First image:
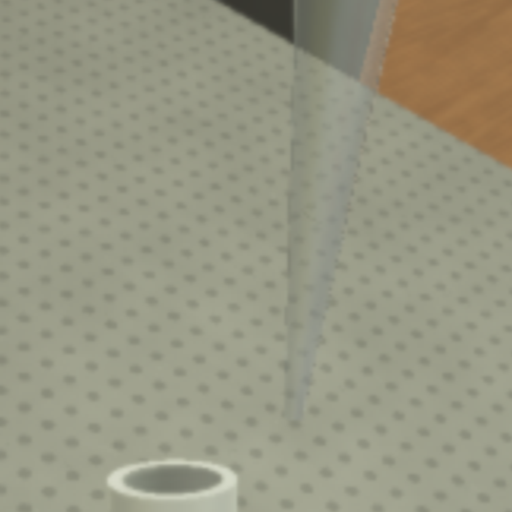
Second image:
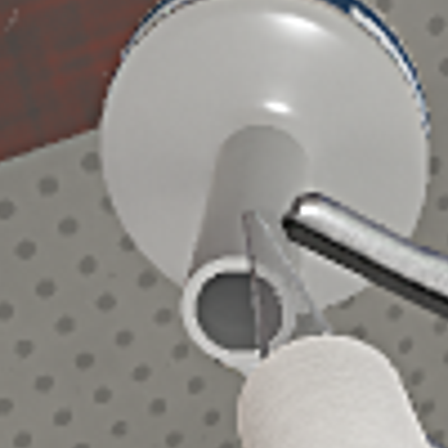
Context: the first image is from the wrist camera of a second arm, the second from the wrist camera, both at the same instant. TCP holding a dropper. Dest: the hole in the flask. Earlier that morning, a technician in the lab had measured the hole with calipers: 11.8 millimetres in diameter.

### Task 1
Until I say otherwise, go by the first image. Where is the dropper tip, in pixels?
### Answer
(292, 416)

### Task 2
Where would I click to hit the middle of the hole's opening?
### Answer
(172, 478)

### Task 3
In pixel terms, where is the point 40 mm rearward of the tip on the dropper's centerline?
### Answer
(338, 58)

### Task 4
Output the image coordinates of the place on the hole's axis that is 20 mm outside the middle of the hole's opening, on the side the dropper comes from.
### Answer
(169, 304)

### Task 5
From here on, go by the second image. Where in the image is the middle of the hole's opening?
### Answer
(238, 311)

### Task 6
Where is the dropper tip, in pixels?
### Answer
(251, 218)

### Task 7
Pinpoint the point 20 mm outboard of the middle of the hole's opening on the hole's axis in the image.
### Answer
(227, 376)

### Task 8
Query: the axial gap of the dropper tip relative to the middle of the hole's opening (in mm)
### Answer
5.8 mm

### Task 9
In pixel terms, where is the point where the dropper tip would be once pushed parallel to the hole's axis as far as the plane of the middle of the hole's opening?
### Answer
(254, 201)

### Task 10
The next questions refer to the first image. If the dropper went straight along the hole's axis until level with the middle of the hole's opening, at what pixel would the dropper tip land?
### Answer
(292, 464)

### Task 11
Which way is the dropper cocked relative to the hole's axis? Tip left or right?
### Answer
left

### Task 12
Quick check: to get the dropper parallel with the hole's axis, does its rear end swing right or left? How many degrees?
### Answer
left, 5°

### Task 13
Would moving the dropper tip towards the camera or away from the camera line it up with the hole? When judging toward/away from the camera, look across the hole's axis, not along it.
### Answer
towards

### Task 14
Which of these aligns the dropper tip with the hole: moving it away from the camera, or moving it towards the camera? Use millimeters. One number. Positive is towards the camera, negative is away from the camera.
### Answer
+6.0

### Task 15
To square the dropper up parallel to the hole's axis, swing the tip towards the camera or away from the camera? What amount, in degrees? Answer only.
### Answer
towards, 11°

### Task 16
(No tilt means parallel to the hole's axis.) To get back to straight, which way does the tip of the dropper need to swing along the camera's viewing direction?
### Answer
Toward the camera
